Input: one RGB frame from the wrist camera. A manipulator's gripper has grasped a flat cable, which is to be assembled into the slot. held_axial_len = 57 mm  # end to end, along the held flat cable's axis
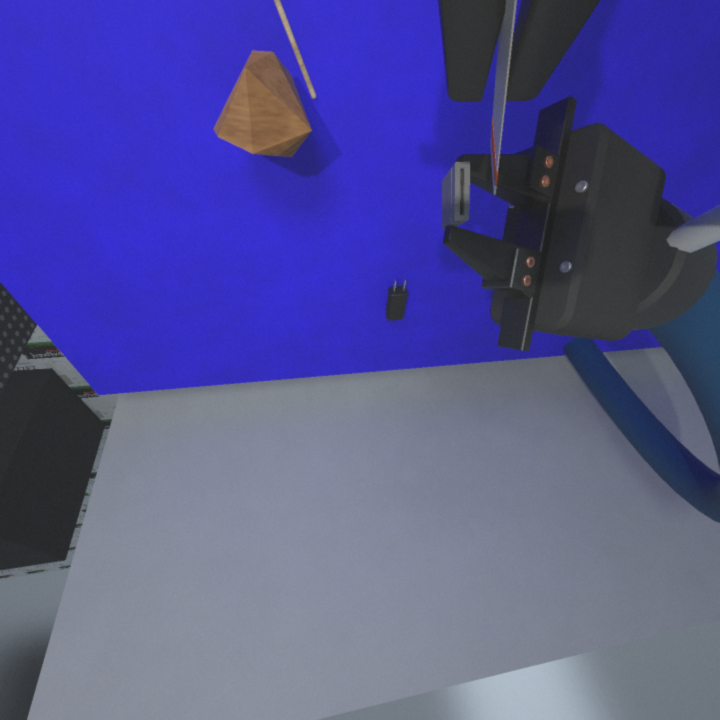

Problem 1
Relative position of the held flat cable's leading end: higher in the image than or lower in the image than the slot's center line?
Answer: Lower

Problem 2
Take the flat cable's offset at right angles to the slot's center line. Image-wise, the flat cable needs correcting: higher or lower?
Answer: Higher

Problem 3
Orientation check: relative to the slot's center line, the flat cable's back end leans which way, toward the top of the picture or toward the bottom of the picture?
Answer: Up

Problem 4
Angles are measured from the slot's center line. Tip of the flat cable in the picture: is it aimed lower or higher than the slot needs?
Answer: lower
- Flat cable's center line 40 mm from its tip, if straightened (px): (574, 97)
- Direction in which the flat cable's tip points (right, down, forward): [0.29, 0.13, 0.95]
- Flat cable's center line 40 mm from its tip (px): (506, 20)
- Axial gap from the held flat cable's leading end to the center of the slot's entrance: 32.5 mm
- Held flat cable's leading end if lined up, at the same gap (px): (492, 163)

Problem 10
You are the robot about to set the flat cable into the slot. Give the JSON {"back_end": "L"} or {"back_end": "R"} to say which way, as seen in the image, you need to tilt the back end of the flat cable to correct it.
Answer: {"back_end": "R"}
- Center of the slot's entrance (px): (462, 191)

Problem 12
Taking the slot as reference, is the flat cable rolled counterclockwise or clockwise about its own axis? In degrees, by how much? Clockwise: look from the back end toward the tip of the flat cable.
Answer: Counterclockwise, 2 degrees
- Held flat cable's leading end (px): (492, 169)
